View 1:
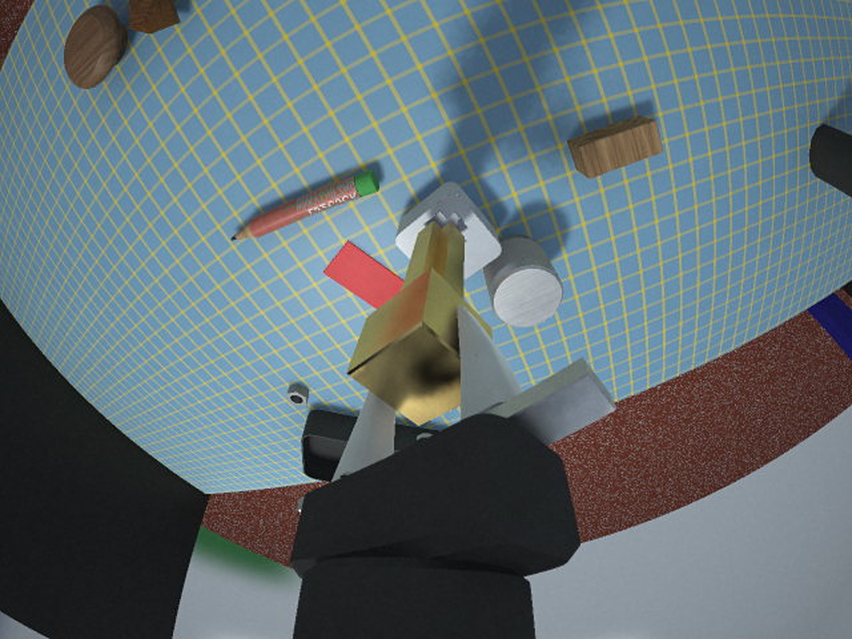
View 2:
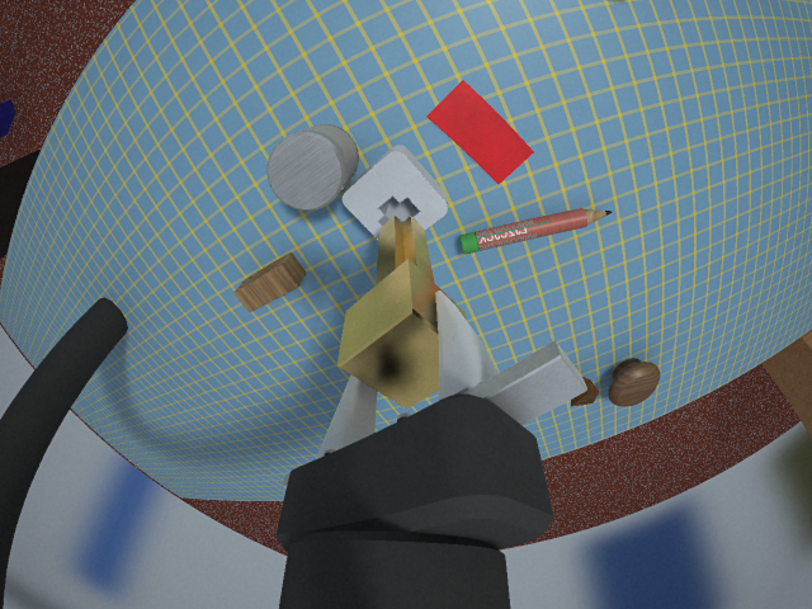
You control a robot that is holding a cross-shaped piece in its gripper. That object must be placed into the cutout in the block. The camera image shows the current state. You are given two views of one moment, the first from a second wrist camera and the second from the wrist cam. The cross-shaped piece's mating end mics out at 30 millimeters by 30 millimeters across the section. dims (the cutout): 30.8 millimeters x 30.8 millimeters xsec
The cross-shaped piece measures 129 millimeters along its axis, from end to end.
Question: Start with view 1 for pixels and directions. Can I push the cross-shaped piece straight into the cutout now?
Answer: No. Tilt the cross-shaped piece's back end 4.8° right, pivoting on its tip. Move the cross-shaped piece 3.8 mm right and 4.9 mm to the far side. Then push it straight in.
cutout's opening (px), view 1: [445, 232]
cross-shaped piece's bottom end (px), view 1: [440, 242]
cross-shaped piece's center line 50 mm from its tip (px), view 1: [435, 278]
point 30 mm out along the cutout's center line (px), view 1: [447, 250]
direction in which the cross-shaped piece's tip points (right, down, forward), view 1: [0.08, -0.59, 0.80]
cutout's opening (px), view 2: [398, 216]
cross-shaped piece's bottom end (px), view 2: [401, 235]
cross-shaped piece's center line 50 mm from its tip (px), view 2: [403, 270]
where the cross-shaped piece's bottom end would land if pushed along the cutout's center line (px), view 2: [404, 222]
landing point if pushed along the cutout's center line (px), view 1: [440, 227]
